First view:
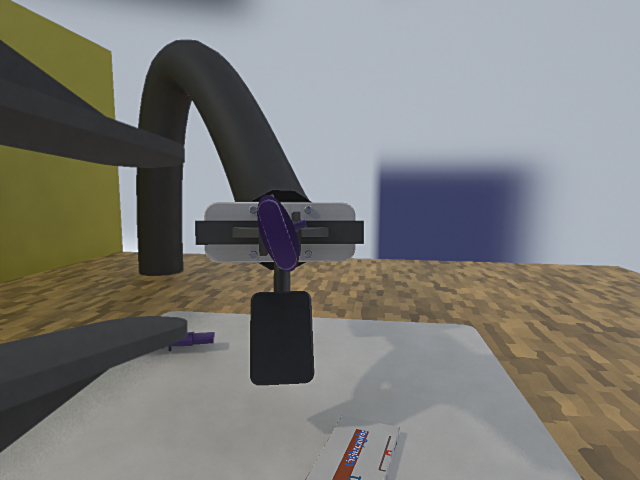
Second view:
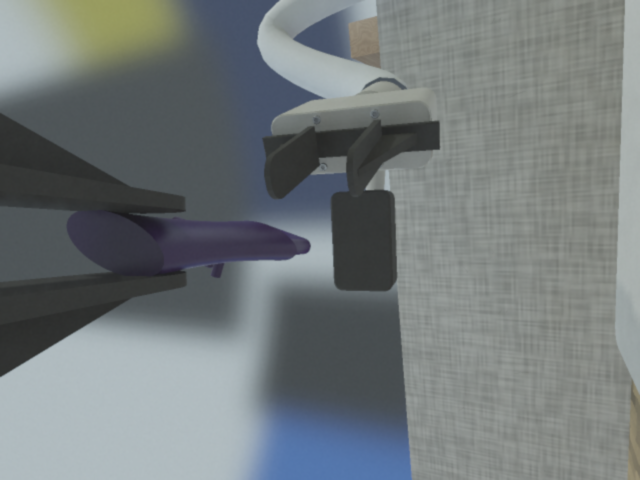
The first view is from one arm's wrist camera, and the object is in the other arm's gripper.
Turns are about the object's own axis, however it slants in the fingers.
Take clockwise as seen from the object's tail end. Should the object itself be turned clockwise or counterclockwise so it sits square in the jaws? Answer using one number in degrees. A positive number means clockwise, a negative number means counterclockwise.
-19
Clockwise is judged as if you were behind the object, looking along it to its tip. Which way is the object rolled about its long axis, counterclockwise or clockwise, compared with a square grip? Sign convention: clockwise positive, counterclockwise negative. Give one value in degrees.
19
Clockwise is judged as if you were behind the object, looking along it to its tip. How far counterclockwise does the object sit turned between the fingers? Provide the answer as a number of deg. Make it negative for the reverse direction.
-19
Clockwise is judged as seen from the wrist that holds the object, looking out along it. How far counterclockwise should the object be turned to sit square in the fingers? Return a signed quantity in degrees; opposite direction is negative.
19
